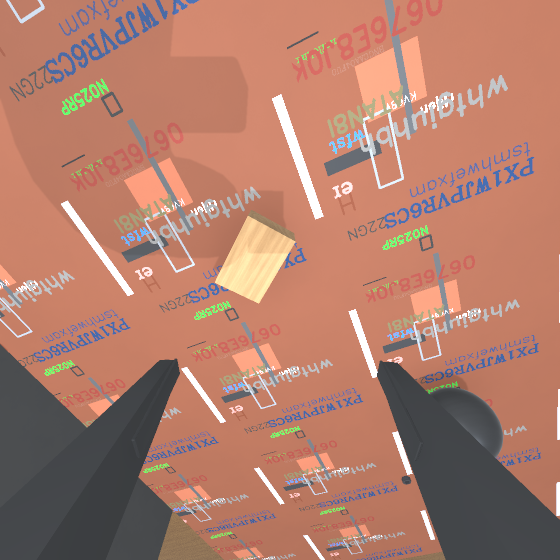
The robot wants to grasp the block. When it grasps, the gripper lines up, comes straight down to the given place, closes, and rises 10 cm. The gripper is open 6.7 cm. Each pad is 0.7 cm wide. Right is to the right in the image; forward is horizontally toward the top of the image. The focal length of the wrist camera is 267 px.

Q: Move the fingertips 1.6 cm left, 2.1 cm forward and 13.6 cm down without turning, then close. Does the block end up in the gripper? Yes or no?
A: No
